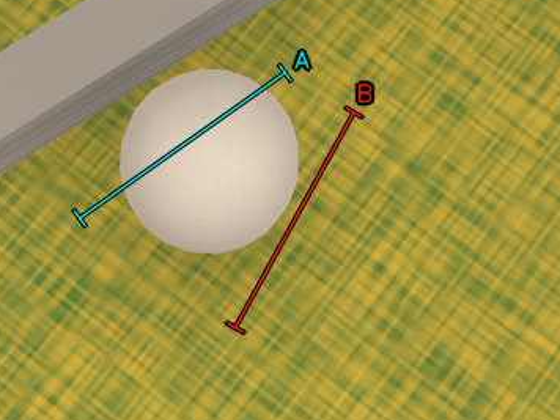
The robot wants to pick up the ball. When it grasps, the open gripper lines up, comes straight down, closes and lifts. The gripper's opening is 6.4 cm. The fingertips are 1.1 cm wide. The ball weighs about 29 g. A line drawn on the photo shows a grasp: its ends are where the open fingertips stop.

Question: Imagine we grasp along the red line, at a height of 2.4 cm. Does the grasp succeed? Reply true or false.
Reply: false
